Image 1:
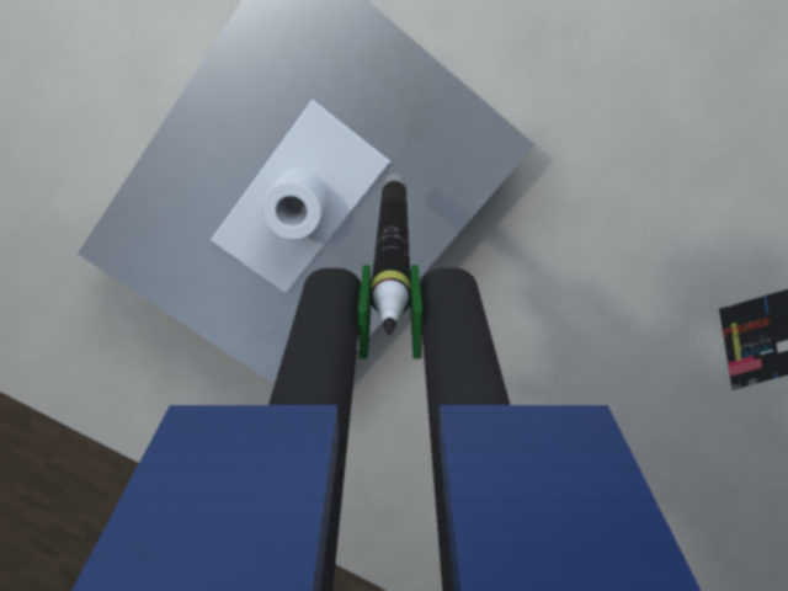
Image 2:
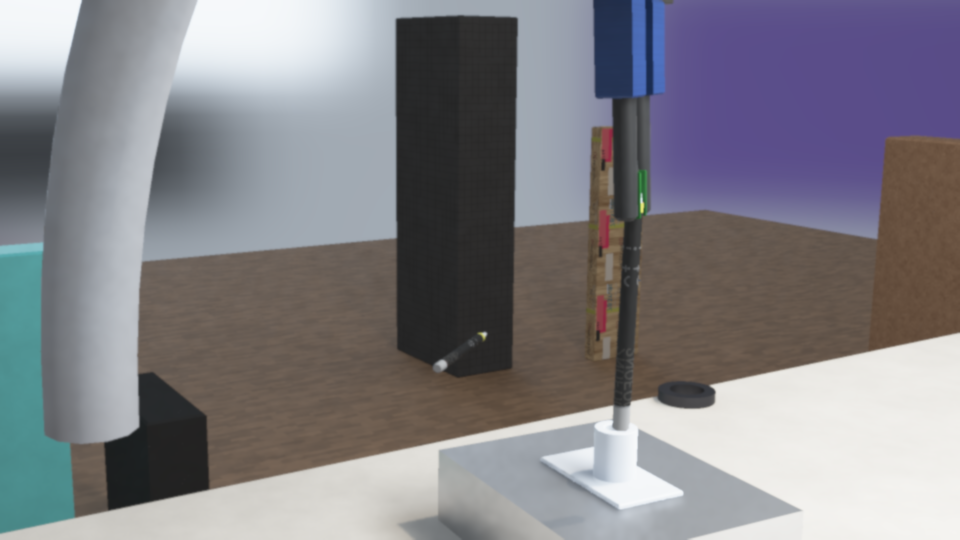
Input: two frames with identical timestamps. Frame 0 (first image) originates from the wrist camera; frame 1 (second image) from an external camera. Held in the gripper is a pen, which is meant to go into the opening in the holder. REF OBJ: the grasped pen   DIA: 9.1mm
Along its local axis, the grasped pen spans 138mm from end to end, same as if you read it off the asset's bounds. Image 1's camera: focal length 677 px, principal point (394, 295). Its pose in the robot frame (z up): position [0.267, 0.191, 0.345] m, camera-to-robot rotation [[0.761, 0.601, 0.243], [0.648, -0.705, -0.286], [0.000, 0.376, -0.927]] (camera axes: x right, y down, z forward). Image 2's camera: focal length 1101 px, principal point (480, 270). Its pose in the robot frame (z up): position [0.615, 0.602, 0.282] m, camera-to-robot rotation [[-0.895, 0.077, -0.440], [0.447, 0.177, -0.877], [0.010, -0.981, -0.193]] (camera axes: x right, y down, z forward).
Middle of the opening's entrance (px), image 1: (291, 211)
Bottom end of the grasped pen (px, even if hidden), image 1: (394, 185)
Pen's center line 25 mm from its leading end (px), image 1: (394, 199)
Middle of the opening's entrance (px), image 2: (615, 427)
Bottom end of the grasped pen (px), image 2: (620, 429)
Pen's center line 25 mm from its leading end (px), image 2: (623, 383)
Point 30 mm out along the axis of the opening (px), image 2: (617, 375)
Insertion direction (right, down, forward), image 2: [-0.01, 0.98, 0.19]
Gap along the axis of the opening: 14.2 mm
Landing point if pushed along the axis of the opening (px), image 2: (619, 455)
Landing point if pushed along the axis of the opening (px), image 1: (394, 177)
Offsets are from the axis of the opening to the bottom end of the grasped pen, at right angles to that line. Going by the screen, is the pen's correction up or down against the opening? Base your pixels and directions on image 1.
The correction is down on the screen.
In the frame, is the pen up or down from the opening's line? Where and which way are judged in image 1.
It's up from the line in the frame.
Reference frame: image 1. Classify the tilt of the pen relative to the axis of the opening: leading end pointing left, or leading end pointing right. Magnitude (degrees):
0 deg
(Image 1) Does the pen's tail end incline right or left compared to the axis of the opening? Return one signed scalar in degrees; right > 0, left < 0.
0
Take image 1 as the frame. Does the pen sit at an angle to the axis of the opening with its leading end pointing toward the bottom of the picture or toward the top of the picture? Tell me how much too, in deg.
Down, 1 deg
